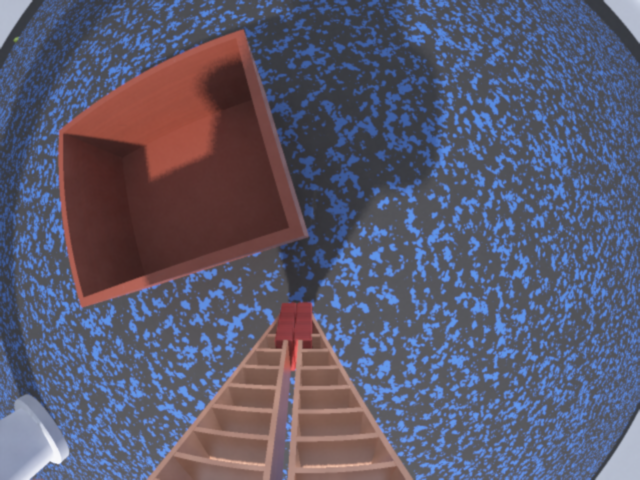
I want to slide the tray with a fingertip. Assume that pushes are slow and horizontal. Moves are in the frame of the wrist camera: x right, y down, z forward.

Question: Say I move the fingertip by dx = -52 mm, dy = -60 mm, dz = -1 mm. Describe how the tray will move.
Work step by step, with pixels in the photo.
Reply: The push goes from (297, 317) to (200, 200).
In the photo, it goes mostly up.
The center of mass is at (179, 181). Projected to the push's height, it's at (187, 184).
The push's line passes through the center of mass.
Pushing up, through the center of mass, slides it with almost no turn.
Answer: It slides along with almost no turn.

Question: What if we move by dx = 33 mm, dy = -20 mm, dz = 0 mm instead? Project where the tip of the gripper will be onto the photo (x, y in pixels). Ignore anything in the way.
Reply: (362, 279)

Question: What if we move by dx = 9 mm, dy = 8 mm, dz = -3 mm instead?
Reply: (315, 334)

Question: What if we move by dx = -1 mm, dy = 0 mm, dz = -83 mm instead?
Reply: (266, 415)

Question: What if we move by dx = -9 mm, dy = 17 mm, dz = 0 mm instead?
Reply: (281, 348)
